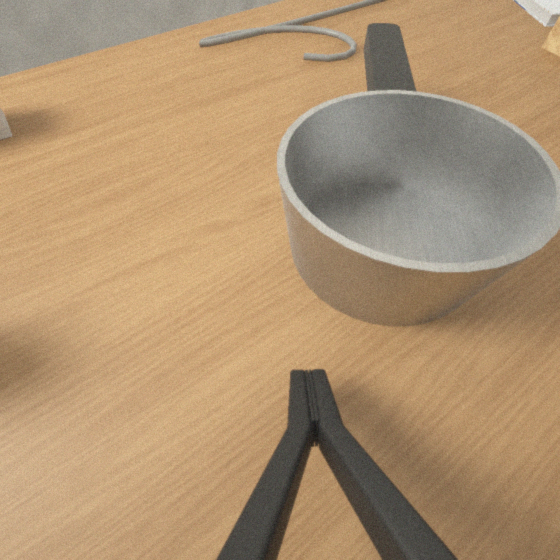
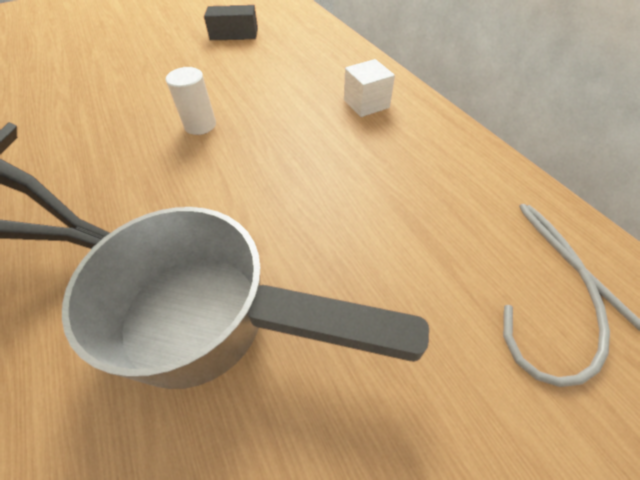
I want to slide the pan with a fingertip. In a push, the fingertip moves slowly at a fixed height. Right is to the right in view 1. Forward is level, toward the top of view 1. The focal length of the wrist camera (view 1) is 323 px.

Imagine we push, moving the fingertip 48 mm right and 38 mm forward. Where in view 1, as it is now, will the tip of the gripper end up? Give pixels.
(410, 297)

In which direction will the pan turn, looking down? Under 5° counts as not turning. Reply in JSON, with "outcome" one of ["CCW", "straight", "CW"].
{"outcome": "CCW"}
